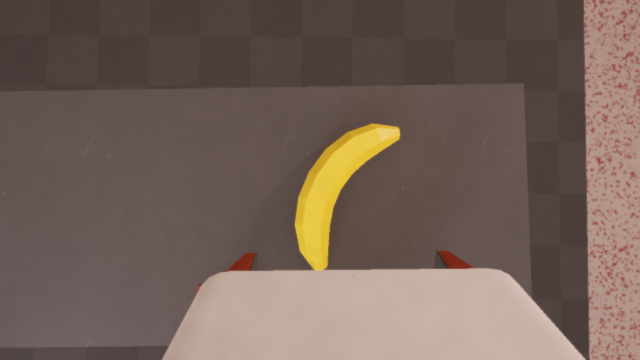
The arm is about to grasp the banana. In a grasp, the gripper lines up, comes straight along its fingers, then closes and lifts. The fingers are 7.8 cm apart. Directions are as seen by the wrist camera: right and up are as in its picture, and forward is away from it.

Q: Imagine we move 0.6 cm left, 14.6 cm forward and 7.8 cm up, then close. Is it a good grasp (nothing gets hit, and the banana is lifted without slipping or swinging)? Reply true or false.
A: false

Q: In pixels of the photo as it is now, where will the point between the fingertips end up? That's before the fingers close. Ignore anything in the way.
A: (326, 130)

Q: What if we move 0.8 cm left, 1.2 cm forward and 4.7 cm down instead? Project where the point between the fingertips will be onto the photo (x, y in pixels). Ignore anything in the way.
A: (327, 356)

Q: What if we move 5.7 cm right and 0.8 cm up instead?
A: (474, 245)

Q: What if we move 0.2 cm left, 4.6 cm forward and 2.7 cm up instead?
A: (336, 198)

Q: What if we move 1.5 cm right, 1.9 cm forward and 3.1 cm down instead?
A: (372, 318)

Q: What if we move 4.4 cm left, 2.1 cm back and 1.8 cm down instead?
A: (235, 321)

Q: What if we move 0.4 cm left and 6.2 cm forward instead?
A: (331, 240)

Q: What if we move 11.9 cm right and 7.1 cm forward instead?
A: (526, 238)

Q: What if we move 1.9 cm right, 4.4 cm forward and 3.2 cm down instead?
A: (375, 304)
